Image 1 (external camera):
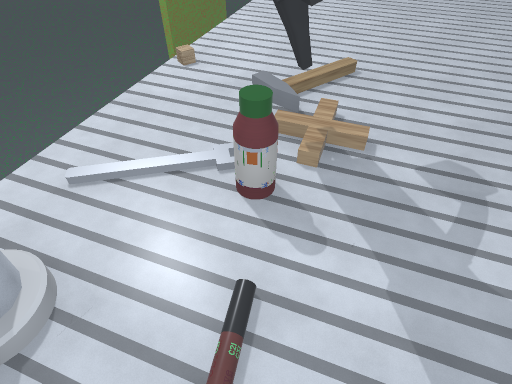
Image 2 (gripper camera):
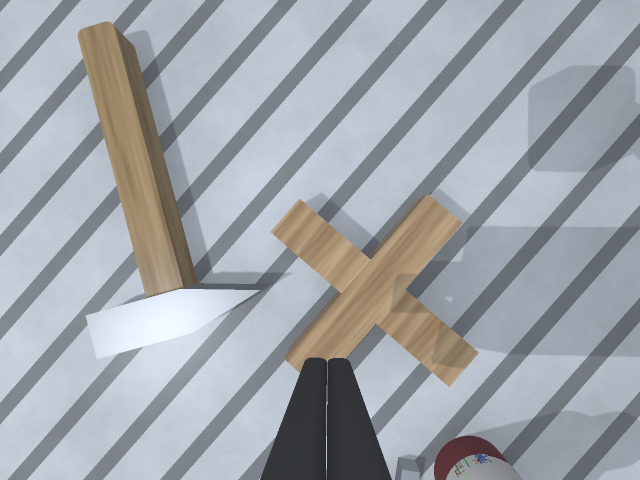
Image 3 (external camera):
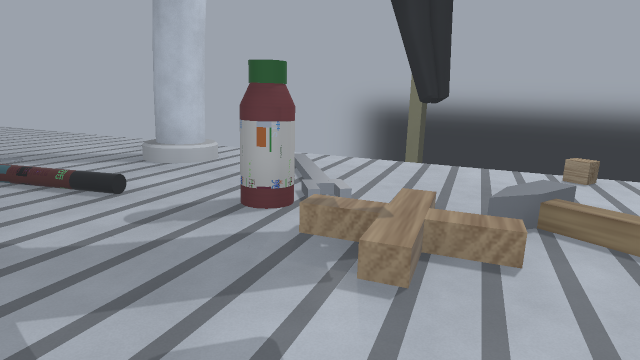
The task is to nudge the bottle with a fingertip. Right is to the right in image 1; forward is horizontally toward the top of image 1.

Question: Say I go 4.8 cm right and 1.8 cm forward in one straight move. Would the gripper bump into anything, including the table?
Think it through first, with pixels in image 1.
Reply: Path of the gripper's tip: (305, 66) to (345, 59)
Height above the table: 8.1 cm to 8.1 cm
Nothing is in the way.
Answer: No.
